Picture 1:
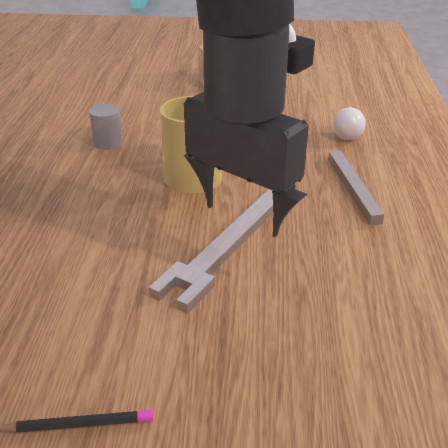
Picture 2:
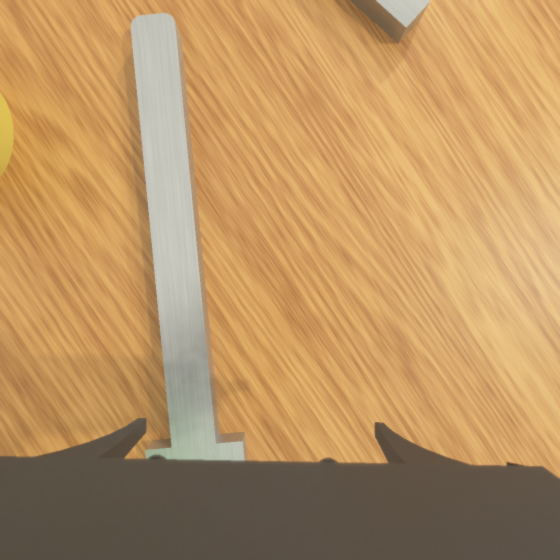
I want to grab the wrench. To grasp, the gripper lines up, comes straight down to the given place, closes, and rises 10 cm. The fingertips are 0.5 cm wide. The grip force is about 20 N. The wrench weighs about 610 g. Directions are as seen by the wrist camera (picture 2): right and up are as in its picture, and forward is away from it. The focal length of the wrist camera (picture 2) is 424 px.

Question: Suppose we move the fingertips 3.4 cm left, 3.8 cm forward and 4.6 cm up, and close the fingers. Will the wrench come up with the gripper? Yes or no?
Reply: No

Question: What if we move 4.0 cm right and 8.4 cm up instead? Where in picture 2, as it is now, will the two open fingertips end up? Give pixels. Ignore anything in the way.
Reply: (264, 176) and (493, 178)

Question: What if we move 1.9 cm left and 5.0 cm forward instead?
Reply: (140, 387) and (308, 390)

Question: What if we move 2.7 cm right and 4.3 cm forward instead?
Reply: (238, 391) and (414, 394)
